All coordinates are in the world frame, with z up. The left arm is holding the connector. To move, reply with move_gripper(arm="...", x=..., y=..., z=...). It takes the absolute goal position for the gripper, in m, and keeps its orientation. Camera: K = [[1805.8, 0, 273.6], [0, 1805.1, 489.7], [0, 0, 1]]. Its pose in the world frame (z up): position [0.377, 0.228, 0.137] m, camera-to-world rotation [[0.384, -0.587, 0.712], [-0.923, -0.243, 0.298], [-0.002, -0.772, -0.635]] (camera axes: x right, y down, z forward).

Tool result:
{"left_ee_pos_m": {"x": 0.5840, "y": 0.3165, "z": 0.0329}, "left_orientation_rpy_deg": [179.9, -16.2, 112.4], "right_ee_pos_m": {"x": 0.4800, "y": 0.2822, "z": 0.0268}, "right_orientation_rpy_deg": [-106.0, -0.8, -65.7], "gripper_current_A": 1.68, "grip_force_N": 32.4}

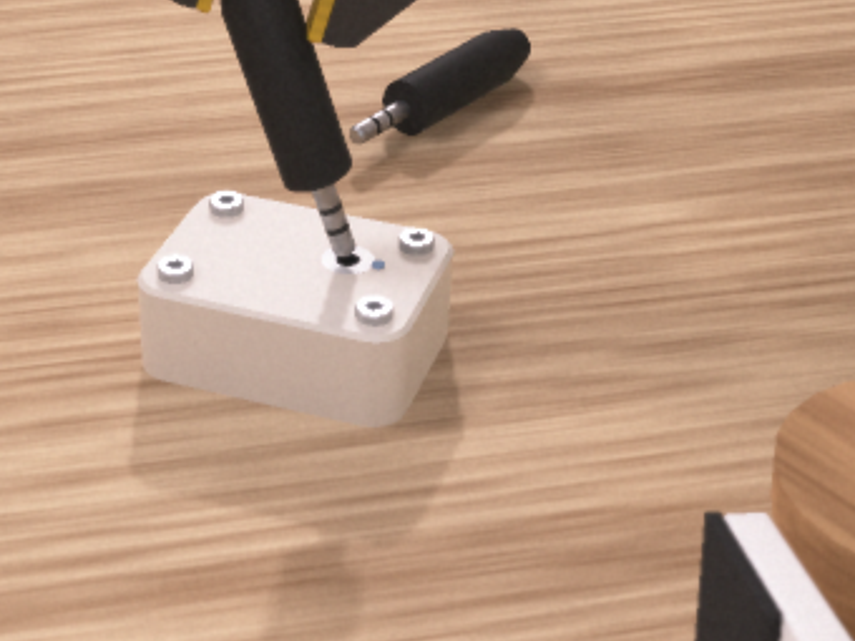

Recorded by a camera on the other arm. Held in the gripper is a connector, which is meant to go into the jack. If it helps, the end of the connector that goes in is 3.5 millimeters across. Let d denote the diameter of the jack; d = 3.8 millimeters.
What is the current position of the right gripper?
{"x": 0.4800, "y": 0.2822, "z": 0.0268}
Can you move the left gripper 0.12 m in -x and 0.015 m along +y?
move_gripper(arm="left", x=0.4640, y=0.3315, z=0.0329)
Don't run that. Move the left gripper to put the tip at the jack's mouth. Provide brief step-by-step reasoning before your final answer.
Now at {"x": 0.5840, "y": 0.3165, "z": 0.0329}
Move by {"x": 0.0006, "y": -0.0002, "z": -0.0016}
x: 0.5840 + 0.0006 = 0.5846
y: 0.3165 - 0.0002 = 0.3163
z: 0.0329 - 0.0016 = 0.0313
Final answer: move_gripper(arm="left", x=0.5846, y=0.3163, z=0.0313)
